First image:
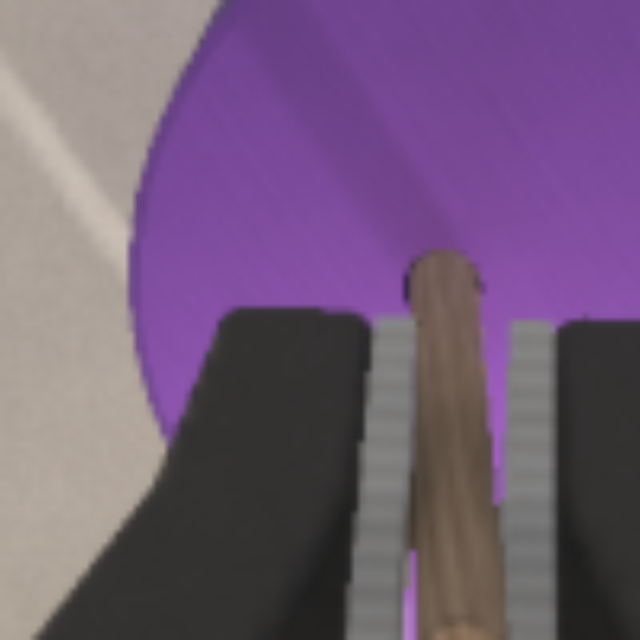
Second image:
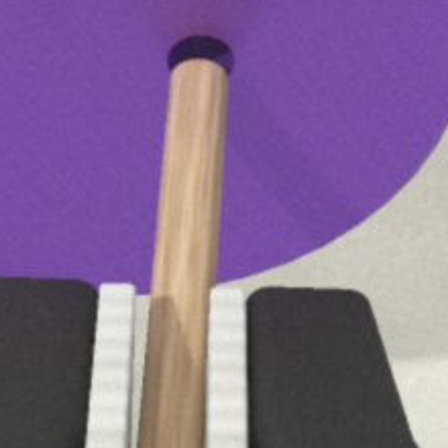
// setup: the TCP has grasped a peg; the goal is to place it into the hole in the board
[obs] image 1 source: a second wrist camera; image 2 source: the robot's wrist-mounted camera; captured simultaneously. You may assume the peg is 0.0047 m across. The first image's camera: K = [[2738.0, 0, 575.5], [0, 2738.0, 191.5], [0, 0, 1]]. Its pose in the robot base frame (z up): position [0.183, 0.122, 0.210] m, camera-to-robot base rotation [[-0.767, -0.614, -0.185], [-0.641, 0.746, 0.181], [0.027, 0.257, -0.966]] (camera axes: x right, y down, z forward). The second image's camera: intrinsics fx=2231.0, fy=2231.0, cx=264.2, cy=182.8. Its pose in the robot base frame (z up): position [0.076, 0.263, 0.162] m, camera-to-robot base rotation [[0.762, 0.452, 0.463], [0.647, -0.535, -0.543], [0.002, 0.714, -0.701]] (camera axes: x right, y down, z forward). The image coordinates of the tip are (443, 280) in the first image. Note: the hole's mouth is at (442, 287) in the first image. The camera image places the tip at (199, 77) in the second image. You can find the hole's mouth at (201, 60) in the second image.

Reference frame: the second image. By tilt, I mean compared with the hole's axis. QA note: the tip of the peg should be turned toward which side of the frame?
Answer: Left
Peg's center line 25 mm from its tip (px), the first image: (449, 403)
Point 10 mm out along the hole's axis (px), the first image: (439, 331)
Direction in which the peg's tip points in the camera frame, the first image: [-0.06, -0.26, 0.96]
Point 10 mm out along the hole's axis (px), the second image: (198, 148)
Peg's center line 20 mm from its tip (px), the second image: (185, 259)
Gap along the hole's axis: 1.1 mm
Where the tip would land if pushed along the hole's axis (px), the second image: (200, 68)
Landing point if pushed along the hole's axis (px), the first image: (443, 275)
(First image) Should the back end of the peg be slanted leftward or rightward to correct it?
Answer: It should be slanted leftward.
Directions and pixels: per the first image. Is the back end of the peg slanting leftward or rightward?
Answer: It slants rightward.
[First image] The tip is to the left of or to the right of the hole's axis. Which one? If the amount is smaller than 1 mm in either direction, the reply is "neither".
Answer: neither
